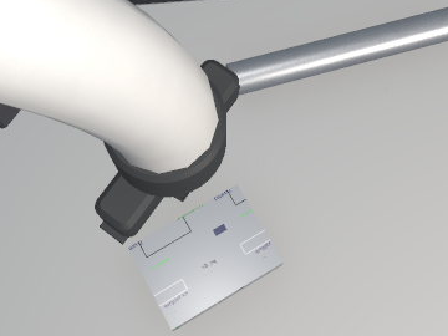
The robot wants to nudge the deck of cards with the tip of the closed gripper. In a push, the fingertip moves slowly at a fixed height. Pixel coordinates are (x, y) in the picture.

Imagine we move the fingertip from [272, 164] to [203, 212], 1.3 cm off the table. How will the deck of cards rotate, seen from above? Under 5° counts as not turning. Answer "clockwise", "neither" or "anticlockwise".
anticlockwise
